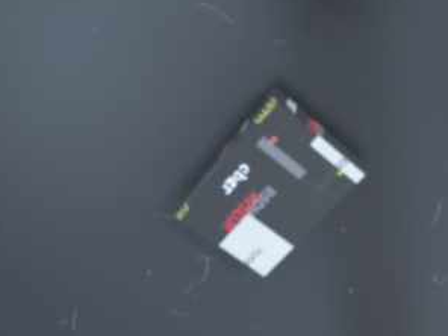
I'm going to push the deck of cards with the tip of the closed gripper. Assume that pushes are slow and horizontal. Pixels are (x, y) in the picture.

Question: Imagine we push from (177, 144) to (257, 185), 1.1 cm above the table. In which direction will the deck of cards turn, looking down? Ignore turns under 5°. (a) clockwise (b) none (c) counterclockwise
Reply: b
